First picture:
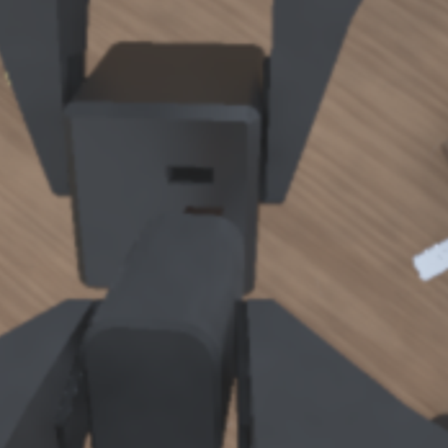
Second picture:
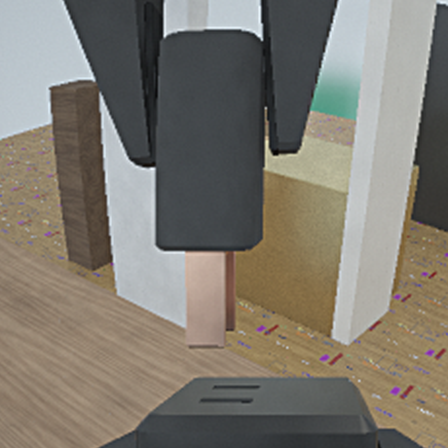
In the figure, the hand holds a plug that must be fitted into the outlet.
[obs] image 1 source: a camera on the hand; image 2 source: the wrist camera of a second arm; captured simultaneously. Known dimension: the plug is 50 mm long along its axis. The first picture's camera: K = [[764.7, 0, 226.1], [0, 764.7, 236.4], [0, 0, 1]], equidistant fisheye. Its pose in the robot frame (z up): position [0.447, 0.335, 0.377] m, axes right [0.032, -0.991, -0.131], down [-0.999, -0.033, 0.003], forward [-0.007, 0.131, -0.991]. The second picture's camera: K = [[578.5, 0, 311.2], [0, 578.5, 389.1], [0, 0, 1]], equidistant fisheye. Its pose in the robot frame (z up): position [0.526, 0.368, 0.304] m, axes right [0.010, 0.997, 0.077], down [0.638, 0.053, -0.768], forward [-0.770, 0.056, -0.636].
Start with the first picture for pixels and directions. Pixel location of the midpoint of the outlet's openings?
(190, 207)
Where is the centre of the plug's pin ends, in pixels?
(205, 245)
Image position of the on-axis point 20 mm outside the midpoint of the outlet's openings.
(176, 266)
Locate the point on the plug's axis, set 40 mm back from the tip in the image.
(165, 367)
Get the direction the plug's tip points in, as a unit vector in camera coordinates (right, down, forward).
[0.10, -0.37, 0.92]
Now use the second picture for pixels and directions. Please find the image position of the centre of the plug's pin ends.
(212, 338)
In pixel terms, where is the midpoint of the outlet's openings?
(231, 393)
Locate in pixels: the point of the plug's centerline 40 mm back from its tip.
(215, 103)
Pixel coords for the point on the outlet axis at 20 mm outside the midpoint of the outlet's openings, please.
(229, 274)
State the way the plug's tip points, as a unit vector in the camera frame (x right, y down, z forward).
[-0.03, 0.95, 0.31]
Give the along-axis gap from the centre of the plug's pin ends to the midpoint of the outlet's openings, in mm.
9 mm
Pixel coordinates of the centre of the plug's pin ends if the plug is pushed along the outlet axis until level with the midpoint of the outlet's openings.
(213, 391)
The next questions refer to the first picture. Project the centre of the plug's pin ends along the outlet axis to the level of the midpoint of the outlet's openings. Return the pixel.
(209, 219)
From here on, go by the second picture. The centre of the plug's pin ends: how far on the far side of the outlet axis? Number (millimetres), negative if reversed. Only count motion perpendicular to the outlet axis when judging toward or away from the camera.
+3
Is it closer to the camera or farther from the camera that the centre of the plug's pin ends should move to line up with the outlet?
closer
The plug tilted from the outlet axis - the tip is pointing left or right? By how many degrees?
left, 1°
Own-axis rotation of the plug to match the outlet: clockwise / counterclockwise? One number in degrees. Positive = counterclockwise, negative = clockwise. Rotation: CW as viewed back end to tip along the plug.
-1
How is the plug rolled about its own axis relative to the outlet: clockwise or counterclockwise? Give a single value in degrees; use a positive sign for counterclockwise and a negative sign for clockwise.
+1
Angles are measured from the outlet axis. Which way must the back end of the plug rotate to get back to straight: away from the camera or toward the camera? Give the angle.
Away from the camera, 8°
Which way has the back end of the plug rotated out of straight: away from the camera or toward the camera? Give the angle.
Toward the camera, 8°
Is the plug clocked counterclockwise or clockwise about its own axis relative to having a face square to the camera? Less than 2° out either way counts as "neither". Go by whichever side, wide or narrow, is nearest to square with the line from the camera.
clockwise
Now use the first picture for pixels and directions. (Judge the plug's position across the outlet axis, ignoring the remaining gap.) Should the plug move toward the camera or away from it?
toward
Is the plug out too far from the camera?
Yes
